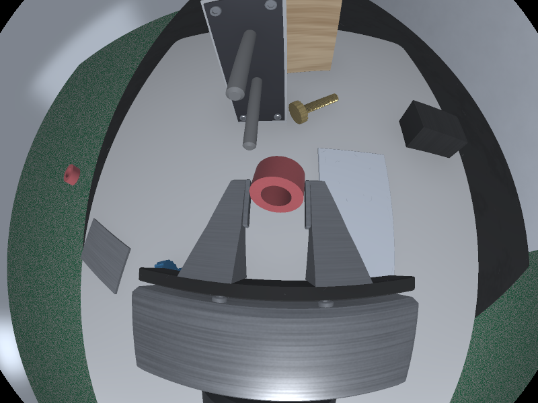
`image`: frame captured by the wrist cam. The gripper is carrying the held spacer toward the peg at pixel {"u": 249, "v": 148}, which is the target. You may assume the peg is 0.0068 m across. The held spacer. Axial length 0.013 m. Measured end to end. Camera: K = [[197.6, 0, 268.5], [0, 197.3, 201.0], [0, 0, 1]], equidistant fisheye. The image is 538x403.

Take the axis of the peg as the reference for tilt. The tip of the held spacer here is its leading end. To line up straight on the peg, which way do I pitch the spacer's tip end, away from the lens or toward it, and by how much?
Toward the lens, 20°
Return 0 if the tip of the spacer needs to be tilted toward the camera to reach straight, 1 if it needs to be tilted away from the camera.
0
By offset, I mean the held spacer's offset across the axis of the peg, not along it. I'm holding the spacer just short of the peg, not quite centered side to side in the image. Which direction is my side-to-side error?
Rightward.
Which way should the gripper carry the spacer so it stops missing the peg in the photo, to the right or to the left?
It should carry it to the left.
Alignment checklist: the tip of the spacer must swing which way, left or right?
left
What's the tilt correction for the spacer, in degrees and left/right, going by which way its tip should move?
9° left
